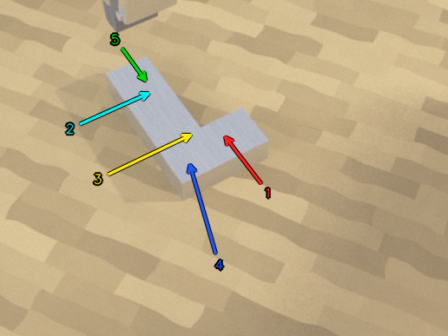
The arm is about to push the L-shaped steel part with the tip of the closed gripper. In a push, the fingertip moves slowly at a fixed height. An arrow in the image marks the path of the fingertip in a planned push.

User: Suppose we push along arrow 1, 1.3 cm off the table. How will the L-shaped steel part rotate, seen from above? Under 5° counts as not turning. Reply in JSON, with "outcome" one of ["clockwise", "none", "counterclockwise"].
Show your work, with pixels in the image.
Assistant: The push goes from (260, 183) to (225, 137).
In the image, it goes mostly up.
The center of mass is at (180, 129). Projected to the push's height, it's at (179, 125).
The push's line passes right of the center of mass.
Pushing up, right of the center of mass, turns it counterclockwise.
Answer: {"outcome": "counterclockwise"}
